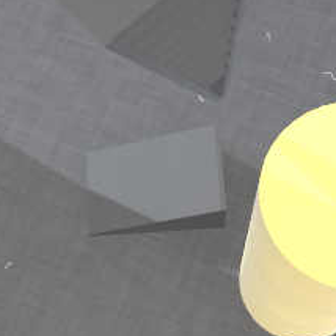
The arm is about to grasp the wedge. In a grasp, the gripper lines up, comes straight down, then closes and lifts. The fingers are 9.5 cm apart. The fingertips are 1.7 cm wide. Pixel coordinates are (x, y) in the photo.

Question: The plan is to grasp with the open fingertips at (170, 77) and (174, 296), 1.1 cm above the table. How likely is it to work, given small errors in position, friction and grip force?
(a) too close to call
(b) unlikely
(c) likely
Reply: c
